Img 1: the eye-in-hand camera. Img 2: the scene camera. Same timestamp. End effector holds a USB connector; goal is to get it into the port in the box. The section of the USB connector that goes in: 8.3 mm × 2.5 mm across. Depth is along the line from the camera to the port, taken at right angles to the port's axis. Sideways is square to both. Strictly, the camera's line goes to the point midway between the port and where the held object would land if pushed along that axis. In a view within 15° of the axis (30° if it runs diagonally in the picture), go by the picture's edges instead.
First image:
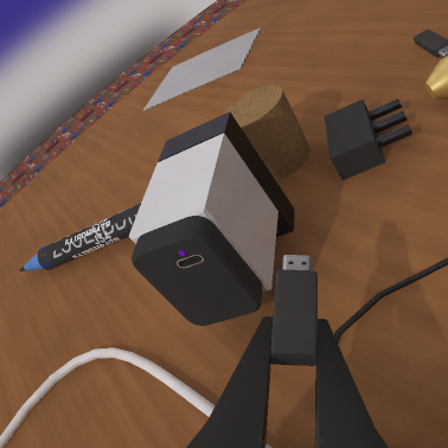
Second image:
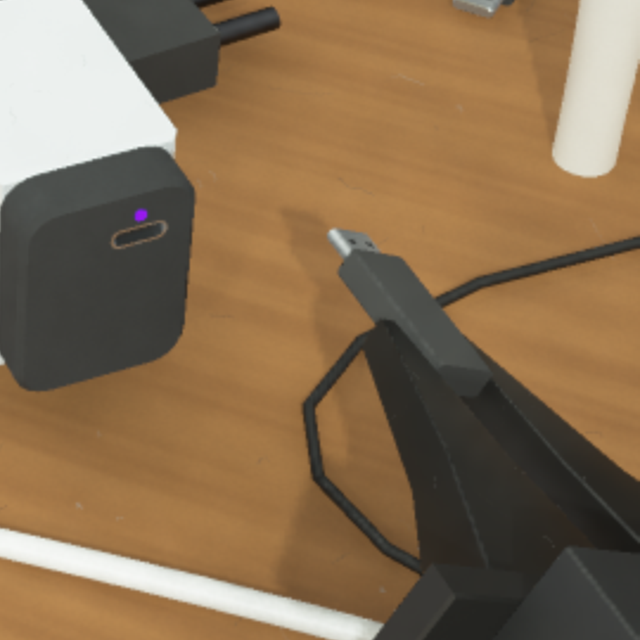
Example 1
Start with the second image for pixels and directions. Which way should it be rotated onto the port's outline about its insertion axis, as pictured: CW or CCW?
CCW
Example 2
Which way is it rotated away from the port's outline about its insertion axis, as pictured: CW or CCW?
CW
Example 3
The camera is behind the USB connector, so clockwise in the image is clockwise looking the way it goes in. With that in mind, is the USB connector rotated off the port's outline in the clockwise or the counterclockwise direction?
It's rotated off in the clockwise direction.
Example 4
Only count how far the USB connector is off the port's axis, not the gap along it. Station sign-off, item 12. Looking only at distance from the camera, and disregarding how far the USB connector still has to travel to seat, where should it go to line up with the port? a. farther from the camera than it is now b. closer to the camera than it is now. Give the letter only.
b
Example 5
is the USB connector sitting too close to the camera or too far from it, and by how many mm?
too far from the camera, 22.6 mm
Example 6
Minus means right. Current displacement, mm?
-26.0 mm
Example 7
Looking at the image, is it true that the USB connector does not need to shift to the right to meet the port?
Yes
